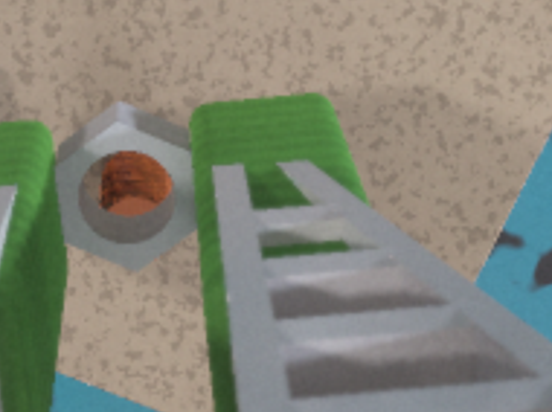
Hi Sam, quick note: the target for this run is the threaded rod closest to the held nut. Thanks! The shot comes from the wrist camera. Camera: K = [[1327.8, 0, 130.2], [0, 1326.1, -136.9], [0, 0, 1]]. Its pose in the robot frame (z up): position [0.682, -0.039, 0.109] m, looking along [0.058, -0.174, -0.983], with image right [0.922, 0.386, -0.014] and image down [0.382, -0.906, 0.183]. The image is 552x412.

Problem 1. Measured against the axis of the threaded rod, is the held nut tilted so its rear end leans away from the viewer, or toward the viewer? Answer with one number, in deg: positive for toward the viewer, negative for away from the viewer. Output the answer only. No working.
3

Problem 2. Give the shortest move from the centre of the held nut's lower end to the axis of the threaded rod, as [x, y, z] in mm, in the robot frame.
[2.7, -5.2, 0.0]

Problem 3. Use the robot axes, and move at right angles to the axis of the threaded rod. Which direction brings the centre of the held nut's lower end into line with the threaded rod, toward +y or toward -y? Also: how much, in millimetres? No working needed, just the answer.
5 mm -y

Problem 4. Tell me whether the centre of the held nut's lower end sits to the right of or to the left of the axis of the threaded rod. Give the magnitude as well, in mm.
1 mm left

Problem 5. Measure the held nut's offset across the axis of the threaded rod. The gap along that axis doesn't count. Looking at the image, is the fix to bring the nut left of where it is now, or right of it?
The fix is to bring it right.

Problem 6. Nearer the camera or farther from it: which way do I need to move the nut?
Farther from it.
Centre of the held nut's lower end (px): x=128, y=171
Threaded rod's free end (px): x=135, y=231
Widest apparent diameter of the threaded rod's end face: 75 px
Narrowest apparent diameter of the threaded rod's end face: 70 px
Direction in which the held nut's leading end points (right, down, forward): [0.02, -0.13, 0.99]
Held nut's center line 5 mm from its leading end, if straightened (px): x=127, y=200
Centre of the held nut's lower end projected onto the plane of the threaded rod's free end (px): x=128, y=159
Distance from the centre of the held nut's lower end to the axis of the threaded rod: 6 mm
